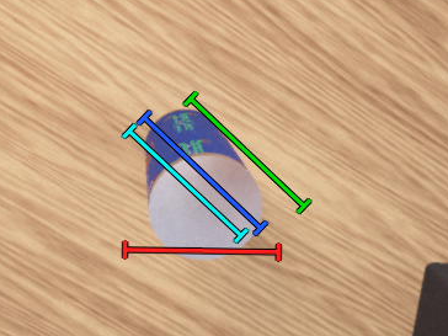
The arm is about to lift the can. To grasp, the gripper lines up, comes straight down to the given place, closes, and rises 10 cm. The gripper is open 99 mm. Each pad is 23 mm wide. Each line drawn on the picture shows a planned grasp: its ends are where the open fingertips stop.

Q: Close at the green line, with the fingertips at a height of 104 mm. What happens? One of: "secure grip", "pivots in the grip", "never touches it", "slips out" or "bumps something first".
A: slips out
